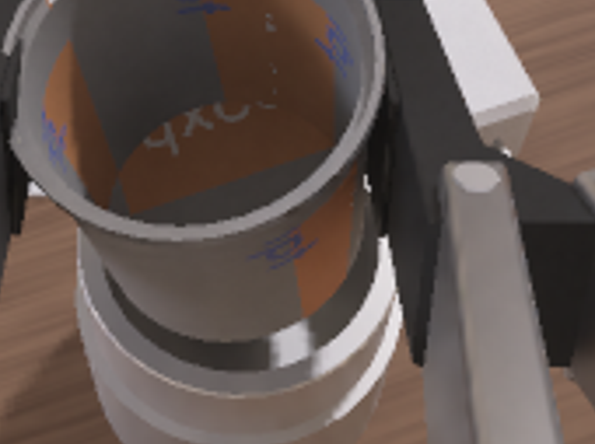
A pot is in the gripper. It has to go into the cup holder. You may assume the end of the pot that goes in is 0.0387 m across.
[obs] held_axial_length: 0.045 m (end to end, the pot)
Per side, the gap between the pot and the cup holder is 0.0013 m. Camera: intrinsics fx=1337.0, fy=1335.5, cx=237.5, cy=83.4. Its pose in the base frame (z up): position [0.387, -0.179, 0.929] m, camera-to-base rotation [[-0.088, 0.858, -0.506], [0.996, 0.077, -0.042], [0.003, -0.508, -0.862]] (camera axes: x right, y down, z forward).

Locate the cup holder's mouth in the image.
[240, 236]
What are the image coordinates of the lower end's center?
[231, 214]
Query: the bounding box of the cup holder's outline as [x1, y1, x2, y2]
[101, 115, 380, 371]
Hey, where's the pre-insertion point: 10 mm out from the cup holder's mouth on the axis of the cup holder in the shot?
[240, 207]
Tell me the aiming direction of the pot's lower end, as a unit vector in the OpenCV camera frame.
[0.11, 0.49, 0.87]
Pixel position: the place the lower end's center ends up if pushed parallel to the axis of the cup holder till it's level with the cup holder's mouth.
[232, 221]
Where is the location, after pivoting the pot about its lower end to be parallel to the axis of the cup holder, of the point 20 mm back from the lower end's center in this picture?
[231, 151]
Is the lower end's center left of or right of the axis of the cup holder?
left
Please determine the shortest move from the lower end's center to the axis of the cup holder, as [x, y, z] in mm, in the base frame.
[2.3, 1.5, 0.0]
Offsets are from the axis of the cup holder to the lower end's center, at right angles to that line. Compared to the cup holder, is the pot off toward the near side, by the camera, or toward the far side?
Toward the far side, 2 mm.
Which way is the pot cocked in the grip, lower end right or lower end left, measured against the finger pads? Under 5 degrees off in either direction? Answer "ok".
right
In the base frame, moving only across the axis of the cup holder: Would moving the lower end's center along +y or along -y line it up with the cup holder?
+y
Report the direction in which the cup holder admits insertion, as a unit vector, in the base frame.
[0.00, 0.00, -1.00]
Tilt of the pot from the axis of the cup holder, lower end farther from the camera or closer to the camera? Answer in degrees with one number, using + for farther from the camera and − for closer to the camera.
+1
